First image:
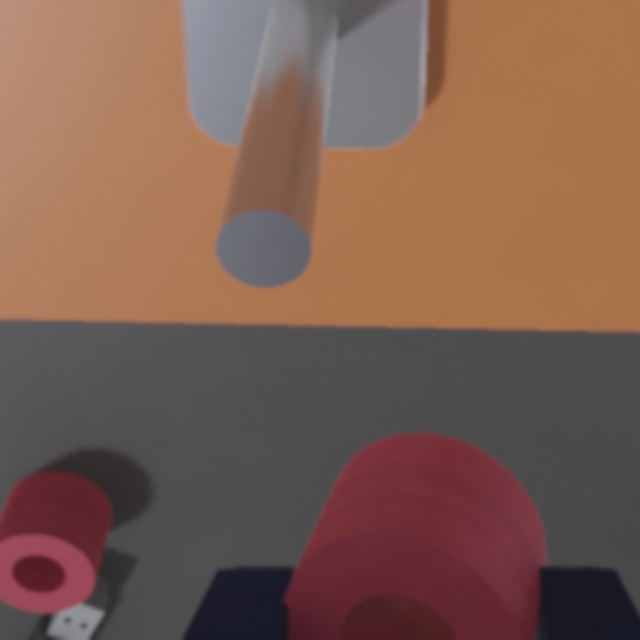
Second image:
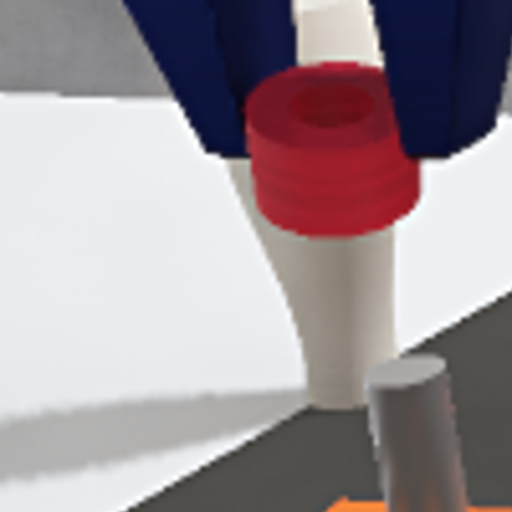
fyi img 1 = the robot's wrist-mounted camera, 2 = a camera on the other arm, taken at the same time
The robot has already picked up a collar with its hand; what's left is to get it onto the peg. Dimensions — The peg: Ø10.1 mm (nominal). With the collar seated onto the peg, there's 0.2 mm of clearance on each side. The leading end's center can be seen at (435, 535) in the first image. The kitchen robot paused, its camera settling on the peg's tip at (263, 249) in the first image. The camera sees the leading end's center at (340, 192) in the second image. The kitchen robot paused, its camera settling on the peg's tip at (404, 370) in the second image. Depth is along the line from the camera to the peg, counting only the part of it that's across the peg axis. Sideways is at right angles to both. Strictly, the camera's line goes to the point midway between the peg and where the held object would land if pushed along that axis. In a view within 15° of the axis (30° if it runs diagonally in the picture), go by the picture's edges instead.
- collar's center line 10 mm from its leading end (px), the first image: (412, 612)
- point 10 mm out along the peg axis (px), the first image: (251, 319)
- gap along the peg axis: 17.0 mm
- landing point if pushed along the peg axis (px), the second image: (360, 307)
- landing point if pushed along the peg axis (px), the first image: (432, 396)

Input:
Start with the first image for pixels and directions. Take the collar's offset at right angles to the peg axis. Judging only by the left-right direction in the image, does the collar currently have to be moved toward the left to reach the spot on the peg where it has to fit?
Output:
Yes

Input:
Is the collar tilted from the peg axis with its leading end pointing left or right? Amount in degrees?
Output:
14° right

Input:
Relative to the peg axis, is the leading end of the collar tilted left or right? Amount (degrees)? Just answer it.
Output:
14° right

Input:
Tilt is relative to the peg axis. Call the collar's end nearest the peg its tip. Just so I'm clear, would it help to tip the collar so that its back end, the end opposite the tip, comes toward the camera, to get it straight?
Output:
No

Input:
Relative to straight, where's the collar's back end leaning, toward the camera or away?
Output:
It's leaning toward the camera.

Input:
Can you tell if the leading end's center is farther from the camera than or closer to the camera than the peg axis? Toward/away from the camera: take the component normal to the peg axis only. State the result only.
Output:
farther

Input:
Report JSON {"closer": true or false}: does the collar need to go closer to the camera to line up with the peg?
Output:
{"closer": true}

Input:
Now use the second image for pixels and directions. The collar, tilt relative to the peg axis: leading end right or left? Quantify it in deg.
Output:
4° left
